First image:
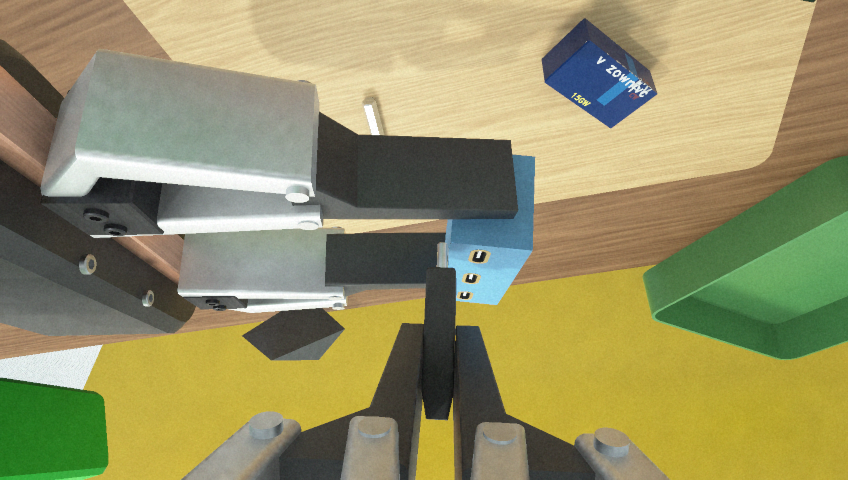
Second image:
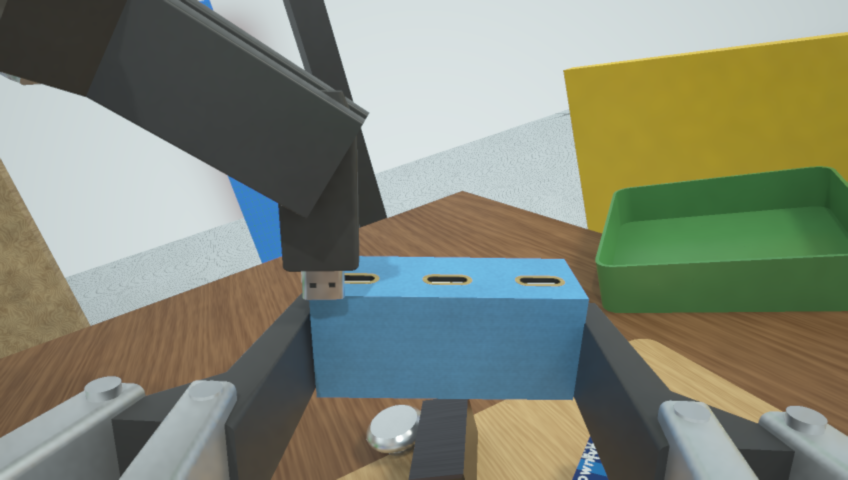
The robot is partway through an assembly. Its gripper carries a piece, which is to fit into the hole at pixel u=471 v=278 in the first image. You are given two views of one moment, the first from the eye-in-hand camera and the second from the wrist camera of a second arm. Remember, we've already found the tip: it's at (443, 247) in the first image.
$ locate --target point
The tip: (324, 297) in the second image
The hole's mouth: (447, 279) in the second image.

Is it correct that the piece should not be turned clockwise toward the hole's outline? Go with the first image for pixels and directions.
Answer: No
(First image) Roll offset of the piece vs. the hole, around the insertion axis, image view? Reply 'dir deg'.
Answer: ccw 5
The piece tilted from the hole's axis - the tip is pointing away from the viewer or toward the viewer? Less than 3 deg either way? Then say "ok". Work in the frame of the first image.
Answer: ok
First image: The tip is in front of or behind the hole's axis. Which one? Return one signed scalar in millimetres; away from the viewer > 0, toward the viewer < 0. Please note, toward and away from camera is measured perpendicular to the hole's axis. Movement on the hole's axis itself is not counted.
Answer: -25.4
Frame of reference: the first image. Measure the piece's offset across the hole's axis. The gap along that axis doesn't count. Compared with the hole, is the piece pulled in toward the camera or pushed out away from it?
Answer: Pulled in
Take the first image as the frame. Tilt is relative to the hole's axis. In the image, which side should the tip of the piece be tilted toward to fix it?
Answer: Right
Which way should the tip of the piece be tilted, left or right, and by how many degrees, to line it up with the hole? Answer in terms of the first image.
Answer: Right, 3 degrees
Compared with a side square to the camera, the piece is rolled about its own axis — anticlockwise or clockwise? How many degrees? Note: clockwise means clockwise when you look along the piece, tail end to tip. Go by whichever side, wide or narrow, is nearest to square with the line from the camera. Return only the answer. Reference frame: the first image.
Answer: 3 deg anticlockwise
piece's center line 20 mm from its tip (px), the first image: (440, 329)
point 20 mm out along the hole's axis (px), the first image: (466, 348)
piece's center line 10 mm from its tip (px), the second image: (321, 250)
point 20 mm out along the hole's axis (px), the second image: (450, 190)
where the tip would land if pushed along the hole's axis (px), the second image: (324, 299)
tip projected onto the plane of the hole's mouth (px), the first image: (443, 246)
